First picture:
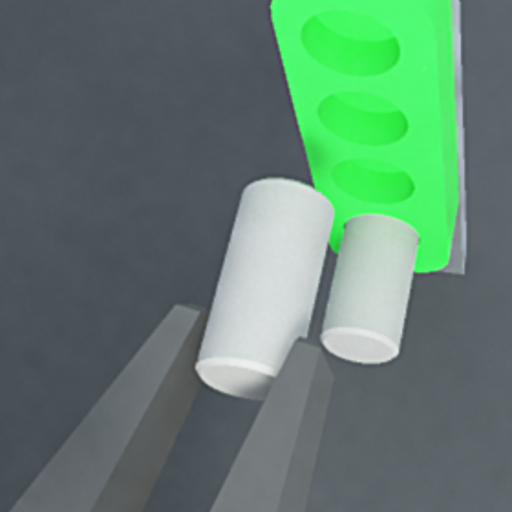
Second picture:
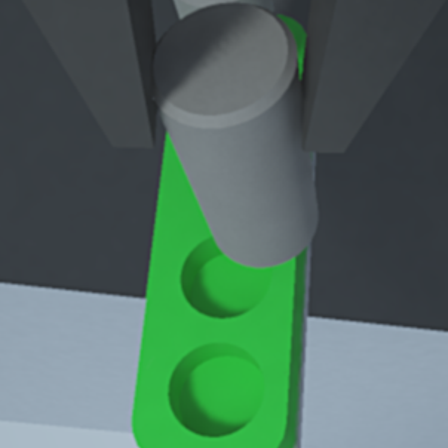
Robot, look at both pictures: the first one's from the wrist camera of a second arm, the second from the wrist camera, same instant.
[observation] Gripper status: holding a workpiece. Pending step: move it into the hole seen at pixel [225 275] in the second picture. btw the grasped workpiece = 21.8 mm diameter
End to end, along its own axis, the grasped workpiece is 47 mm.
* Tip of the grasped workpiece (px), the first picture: (289, 200)
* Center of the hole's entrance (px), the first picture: (362, 119)
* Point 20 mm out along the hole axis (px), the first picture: (347, 188)
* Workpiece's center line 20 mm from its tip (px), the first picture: (271, 275)
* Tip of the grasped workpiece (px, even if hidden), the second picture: (265, 221)
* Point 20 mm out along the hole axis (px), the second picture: (207, 235)
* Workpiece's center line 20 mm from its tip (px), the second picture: (249, 165)
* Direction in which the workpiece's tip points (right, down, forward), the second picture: [0.17, 0.30, 0.94]
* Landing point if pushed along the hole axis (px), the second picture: (279, 273)
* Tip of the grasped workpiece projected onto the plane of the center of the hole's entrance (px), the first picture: (310, 114)
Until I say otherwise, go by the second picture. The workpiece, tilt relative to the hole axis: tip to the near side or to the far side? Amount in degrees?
0°
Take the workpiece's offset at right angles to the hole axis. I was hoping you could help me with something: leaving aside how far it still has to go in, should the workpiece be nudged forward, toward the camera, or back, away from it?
back
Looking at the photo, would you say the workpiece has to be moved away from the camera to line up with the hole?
Yes
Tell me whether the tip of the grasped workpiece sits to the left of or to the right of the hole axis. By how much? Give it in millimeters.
Right, 12.2 mm
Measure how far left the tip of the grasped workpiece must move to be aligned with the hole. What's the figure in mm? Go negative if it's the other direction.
12.2
